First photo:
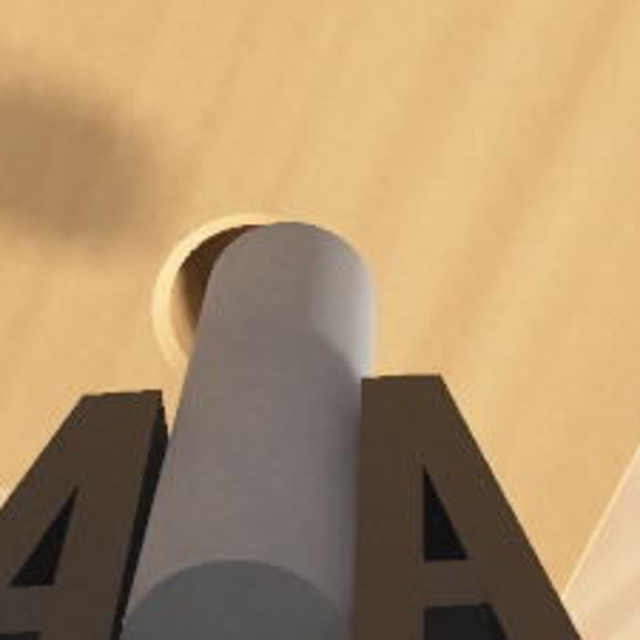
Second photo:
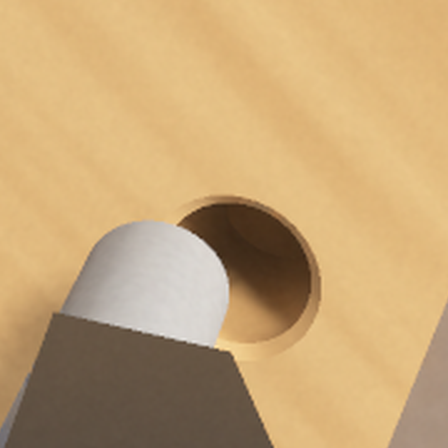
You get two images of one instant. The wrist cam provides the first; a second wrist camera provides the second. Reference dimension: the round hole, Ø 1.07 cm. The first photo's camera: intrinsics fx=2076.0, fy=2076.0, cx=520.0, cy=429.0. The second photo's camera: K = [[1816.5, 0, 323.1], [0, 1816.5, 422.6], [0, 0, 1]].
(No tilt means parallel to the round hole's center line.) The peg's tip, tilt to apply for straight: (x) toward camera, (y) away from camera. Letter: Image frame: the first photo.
y
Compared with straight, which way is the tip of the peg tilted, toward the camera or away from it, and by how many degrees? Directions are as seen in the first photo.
Toward the camera, 6°
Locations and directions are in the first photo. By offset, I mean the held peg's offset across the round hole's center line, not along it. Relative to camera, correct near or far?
Far
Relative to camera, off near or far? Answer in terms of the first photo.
Near
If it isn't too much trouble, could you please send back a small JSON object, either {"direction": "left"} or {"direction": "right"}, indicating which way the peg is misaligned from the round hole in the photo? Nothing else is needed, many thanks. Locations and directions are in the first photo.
{"direction": "right"}
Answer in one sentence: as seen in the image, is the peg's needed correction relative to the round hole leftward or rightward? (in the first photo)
Its needed correction is leftward.
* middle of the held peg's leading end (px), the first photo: x=291, y=301
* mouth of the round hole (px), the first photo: x=256, y=313
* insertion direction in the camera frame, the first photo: [-0.06, -0.33, 0.94]
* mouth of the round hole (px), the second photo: x=233, y=279
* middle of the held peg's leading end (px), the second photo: x=156, y=287
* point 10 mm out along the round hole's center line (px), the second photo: x=192, y=344
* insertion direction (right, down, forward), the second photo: [0.22, -0.48, 0.85]
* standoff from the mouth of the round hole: 9.8 mm
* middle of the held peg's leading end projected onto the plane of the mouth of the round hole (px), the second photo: x=199, y=227
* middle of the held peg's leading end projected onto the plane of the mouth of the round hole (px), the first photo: x=298, y=257
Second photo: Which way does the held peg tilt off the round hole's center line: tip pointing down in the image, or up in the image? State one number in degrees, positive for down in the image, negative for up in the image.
-3
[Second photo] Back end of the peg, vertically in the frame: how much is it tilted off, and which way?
3°, down
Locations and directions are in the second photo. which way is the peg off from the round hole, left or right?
left
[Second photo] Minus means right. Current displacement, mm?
2.3 mm
